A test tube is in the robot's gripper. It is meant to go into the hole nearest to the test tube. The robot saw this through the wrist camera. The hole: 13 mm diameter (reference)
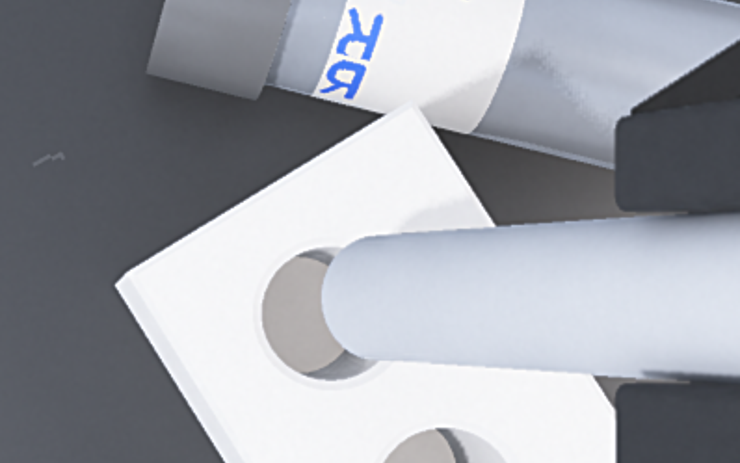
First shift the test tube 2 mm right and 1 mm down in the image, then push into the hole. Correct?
No. That move goes the wrong way. Swing the test tube's back end 22 degrees left, pivoting on its leading end. Move the test tube 2 mm left and 1 mm down in the image. Then slide it straight in.
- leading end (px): x=372, y=297
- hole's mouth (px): x=331, y=313
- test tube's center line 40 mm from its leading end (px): x=706, y=297
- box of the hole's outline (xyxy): [262, 246, 401, 380]
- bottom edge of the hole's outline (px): x=331, y=381
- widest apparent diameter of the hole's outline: 139 px
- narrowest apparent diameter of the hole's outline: 134 px
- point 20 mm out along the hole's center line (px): x=368, y=311

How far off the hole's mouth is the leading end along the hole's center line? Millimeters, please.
Unclear from nearly end-on: about 0 to 14 mm. A side view would settle it.
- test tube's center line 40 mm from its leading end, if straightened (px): x=482, y=287
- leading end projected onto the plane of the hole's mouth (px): x=355, y=299
